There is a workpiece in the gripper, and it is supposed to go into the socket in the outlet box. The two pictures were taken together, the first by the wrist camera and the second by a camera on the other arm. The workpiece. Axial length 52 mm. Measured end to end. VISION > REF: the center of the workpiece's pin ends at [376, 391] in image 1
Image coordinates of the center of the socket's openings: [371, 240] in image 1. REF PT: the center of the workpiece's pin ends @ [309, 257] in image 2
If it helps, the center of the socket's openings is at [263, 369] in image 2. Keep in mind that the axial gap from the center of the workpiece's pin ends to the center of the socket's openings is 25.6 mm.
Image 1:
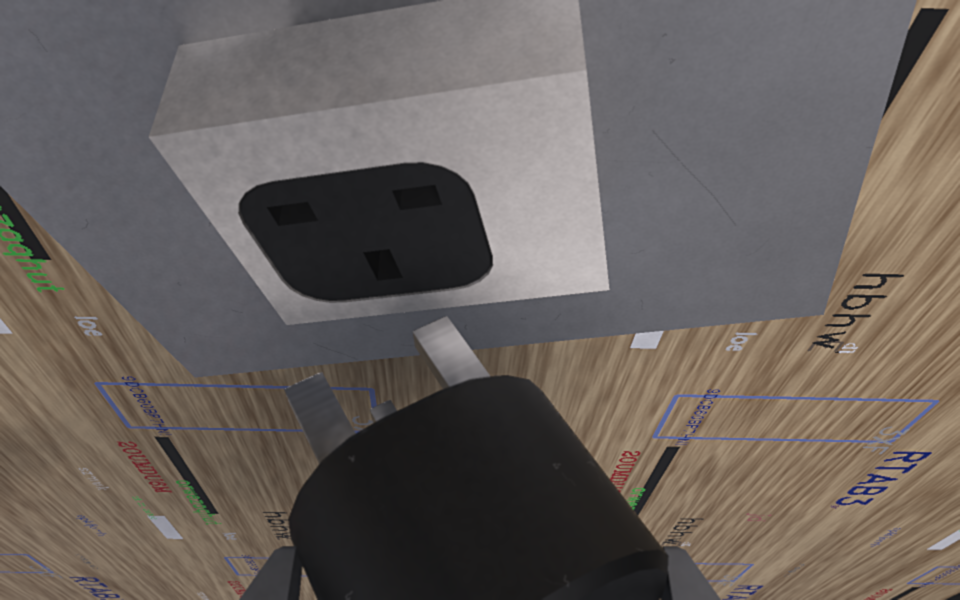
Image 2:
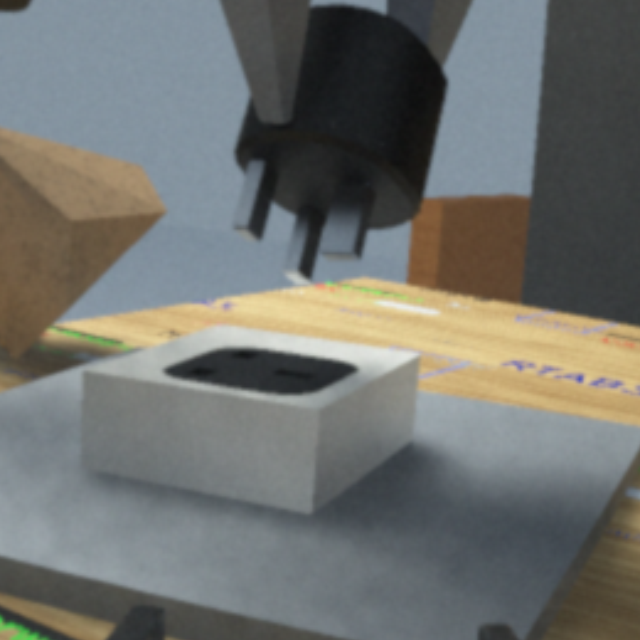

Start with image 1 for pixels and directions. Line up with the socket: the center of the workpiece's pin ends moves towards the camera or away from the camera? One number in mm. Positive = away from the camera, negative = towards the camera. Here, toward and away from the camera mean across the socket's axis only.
-8

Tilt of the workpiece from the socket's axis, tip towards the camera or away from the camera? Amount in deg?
Away, 13°

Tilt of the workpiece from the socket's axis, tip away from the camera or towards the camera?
Away

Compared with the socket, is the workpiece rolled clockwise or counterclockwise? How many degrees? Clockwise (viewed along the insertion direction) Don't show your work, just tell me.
Clockwise, 11°

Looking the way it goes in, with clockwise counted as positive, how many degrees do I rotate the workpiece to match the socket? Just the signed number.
-11

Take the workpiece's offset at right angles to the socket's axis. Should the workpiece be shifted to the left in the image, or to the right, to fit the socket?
It should be shifted to the left.
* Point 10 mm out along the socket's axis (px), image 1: [366, 286]
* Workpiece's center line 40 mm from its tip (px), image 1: [496, 593]
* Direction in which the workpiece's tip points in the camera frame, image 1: [-0.50, -0.64, 0.59]
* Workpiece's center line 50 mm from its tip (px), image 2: [358, 61]
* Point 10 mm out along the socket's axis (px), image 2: [266, 324]
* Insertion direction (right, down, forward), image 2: [-0.07, 0.96, 0.26]
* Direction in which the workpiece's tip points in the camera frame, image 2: [-0.23, 0.94, -0.25]
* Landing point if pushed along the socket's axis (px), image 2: [301, 374]
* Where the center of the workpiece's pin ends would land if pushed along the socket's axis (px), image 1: [386, 269]
